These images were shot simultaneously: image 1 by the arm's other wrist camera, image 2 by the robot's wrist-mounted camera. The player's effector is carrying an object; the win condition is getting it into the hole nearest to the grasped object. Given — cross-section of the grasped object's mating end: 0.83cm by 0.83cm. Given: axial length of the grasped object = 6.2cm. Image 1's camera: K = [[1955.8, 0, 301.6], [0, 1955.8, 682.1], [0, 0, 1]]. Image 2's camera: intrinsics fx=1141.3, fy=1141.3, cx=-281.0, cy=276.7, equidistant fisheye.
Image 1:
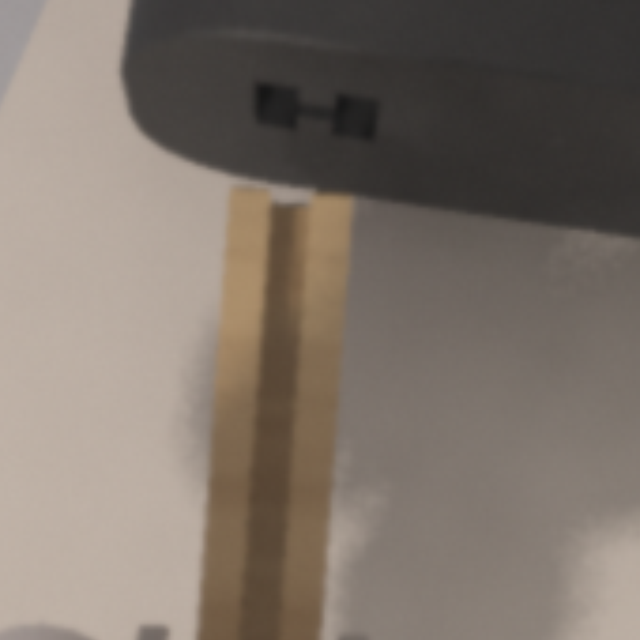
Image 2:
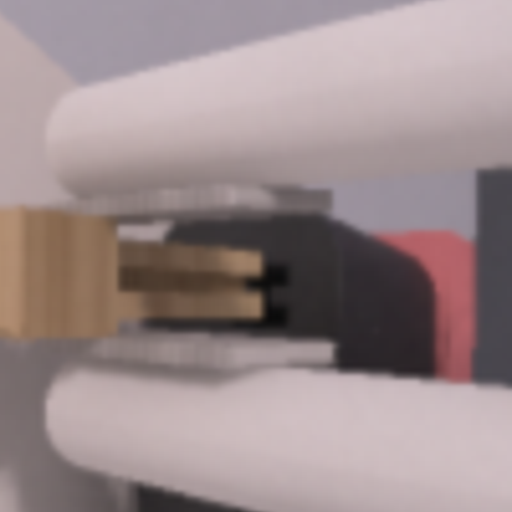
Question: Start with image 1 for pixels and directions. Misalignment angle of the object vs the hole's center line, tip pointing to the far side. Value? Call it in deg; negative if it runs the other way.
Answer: +2
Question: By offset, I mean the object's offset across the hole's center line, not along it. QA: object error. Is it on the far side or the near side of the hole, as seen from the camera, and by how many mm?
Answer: Far side, 1.3 mm
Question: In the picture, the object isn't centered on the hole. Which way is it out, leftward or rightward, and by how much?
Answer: Leftward, 0.8 mm
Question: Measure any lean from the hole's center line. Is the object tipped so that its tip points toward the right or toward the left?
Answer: Its tip points toward the left.
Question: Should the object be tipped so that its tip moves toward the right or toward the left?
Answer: Its tip should move toward the right.
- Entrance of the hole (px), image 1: (315, 112)
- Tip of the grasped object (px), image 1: (290, 207)
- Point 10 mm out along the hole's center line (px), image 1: (294, 254)
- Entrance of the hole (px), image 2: (260, 295)
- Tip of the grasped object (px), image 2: (233, 285)
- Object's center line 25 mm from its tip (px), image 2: (150, 281)
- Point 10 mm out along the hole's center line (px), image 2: (231, 289)
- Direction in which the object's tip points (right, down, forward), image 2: [0.75, 0.02, 0.66]
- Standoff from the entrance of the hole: 6.5 mm
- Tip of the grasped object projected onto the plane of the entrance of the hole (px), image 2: (252, 289)
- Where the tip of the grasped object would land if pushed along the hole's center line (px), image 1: (303, 117)
